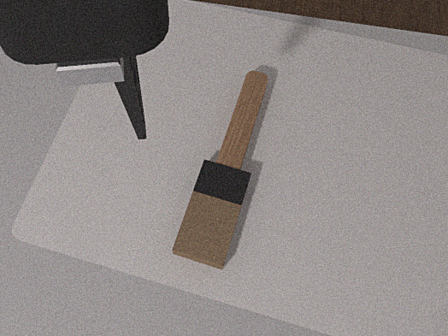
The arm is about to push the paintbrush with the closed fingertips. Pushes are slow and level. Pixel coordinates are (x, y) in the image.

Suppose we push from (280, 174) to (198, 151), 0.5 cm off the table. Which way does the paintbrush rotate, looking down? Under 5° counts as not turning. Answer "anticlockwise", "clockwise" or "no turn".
anticlockwise
